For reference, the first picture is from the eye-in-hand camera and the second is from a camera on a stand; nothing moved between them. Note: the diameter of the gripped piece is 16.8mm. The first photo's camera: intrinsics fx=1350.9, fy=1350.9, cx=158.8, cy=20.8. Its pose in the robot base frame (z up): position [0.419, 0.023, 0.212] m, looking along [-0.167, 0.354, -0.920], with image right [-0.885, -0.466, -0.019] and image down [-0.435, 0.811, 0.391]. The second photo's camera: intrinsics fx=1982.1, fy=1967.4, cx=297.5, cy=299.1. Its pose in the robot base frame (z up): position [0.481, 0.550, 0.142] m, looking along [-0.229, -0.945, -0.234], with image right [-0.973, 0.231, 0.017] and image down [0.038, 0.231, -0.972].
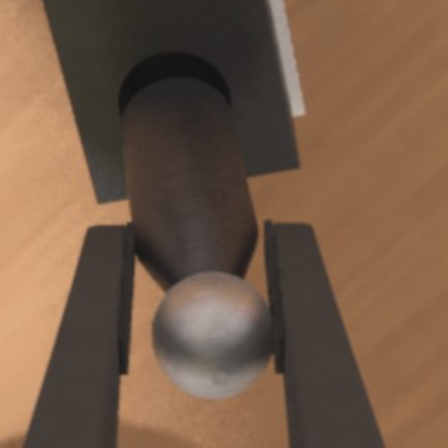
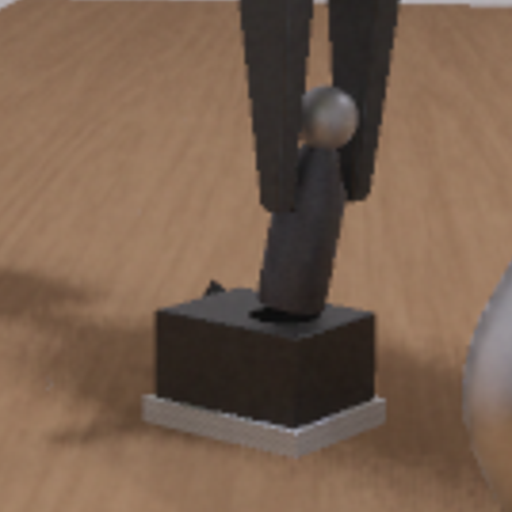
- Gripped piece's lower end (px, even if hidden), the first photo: (176, 122)
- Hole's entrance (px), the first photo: (174, 102)
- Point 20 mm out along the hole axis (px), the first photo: (173, 167)
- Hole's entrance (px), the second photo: (283, 315)
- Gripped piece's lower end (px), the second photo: (290, 305)
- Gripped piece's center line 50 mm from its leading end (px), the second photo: (328, 100)
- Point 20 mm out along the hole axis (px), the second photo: (285, 233)
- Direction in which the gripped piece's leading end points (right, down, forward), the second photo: [-0.18, 0.95, 0.25]
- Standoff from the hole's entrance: 2.8 mm
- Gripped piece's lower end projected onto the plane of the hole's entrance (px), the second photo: (290, 316)
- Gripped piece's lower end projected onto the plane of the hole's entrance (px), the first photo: (176, 114)
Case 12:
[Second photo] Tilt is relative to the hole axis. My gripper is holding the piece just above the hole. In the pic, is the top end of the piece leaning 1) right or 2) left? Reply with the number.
1
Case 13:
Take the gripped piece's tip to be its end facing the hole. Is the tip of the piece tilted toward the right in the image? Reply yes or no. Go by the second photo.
no
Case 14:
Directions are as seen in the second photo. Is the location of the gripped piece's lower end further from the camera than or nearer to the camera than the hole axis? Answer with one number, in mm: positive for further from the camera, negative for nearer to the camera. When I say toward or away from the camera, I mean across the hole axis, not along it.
-1.3
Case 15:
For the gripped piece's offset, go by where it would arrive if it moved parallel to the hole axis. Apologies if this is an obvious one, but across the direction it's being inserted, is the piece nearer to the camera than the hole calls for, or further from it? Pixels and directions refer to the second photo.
nearer
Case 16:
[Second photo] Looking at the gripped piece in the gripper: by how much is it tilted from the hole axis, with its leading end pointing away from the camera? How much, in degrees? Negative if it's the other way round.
1.3
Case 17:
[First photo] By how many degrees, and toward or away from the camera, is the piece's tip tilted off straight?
7.0 degrees, toward the camera.
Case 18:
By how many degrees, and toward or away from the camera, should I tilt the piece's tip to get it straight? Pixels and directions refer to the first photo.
7.0 degrees, away from the camera.
